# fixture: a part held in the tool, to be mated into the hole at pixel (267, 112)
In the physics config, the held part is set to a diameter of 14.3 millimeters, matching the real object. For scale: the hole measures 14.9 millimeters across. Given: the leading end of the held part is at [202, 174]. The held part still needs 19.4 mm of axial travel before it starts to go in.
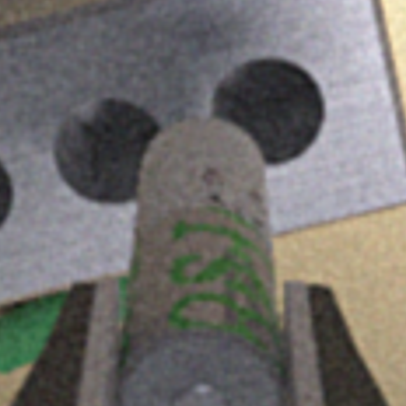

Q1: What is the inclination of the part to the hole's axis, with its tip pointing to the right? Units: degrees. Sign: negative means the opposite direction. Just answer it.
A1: 1
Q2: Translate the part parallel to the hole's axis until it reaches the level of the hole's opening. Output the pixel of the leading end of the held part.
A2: [201, 117]
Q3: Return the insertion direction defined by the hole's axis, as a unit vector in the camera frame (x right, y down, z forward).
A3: [-0.01, -0.44, 0.90]
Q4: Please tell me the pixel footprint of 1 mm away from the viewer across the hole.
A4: 7.4
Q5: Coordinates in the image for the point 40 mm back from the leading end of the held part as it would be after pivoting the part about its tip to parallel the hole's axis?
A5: [208, 347]
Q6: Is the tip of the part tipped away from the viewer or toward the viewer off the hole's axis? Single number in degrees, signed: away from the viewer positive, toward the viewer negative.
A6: 0
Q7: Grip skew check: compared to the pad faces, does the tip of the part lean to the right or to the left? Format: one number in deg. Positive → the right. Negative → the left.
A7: 0
